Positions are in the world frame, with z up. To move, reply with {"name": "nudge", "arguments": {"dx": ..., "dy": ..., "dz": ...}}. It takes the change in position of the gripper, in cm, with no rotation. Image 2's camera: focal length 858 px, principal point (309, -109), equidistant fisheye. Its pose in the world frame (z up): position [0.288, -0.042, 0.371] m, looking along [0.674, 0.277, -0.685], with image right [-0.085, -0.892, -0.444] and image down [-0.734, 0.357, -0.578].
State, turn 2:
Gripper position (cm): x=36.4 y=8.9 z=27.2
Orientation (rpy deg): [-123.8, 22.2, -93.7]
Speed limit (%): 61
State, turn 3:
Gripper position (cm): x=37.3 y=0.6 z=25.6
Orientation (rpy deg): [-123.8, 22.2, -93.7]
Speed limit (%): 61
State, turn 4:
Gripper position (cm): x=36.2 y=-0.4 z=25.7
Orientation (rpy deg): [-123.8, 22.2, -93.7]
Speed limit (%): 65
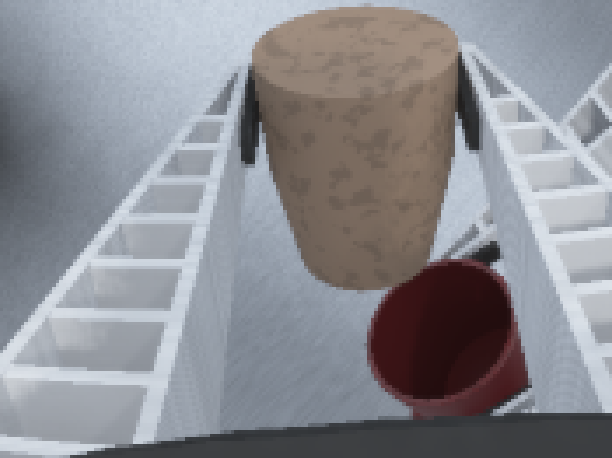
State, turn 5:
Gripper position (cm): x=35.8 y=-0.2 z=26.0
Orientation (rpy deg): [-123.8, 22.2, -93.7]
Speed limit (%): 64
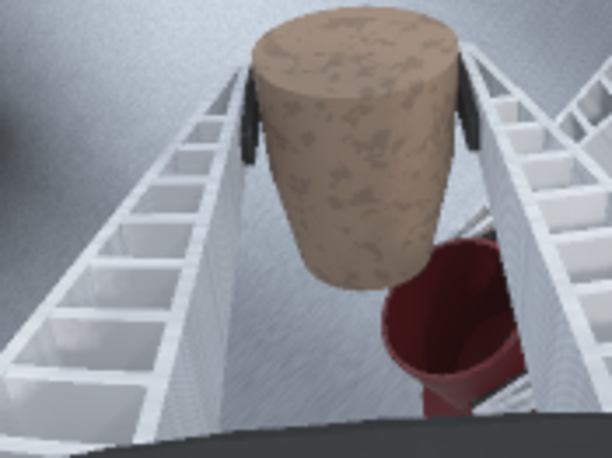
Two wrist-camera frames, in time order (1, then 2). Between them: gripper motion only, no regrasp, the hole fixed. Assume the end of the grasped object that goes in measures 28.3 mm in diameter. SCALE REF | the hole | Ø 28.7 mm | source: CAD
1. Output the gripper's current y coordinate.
-0.2 cm
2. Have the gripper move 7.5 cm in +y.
{"name": "nudge", "arguments": {"dx": 0.0, "dy": 7.5, "dz": 0.0}}
